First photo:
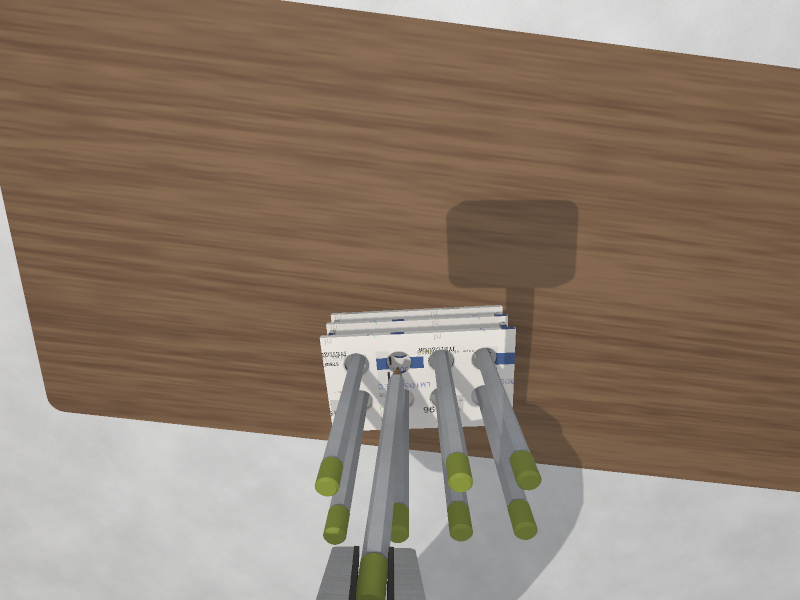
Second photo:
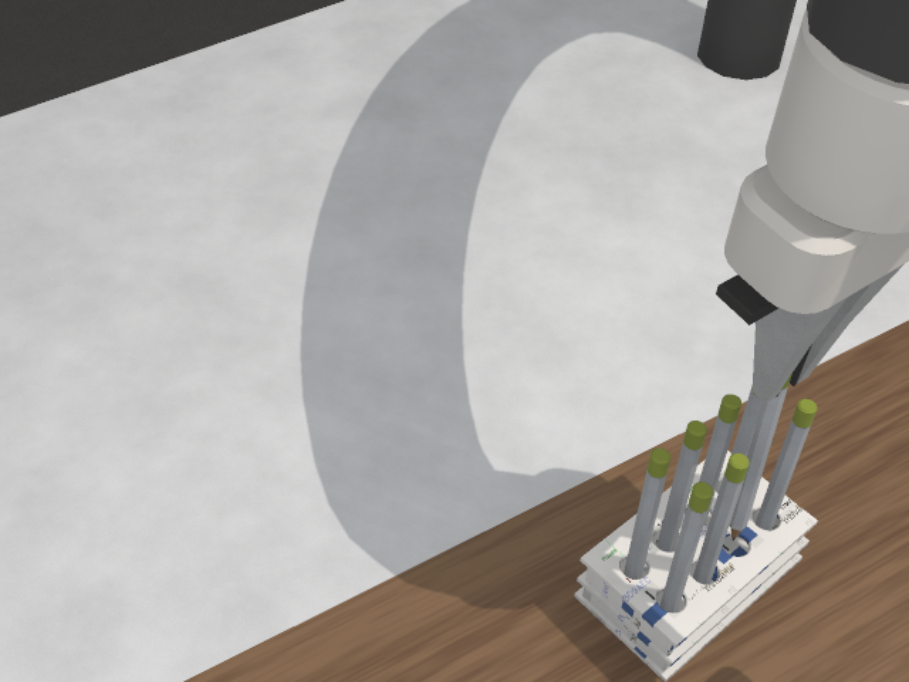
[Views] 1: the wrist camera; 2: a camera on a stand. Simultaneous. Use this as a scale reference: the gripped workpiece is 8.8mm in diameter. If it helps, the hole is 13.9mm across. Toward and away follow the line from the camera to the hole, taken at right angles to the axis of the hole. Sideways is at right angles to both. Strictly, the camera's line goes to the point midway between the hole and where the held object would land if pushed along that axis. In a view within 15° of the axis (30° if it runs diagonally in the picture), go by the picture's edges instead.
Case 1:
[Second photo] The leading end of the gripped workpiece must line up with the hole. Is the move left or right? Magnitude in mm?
1.9 mm right
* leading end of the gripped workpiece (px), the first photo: (398, 367)
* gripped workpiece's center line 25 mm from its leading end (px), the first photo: (394, 394)
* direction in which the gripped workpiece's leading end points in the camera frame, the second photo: [-0.01, 0.73, 0.68]
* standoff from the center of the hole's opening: 0.2 mm
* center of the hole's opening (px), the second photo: (736, 544)

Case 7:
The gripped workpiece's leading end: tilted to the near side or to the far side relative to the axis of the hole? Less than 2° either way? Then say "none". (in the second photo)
near side

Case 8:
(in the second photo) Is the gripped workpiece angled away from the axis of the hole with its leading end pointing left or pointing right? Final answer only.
right

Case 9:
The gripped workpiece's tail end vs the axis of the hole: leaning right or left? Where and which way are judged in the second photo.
left
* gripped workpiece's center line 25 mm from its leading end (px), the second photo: (742, 507)

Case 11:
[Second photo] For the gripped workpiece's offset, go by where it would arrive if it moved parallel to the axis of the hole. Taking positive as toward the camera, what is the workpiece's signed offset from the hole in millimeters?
-1.7 mm
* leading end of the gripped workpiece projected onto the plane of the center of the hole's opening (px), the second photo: (733, 540)
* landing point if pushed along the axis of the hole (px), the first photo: (398, 367)
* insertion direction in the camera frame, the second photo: [-0.01, 0.69, 0.73]
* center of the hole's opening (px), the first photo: (398, 363)
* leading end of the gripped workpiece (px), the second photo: (733, 539)
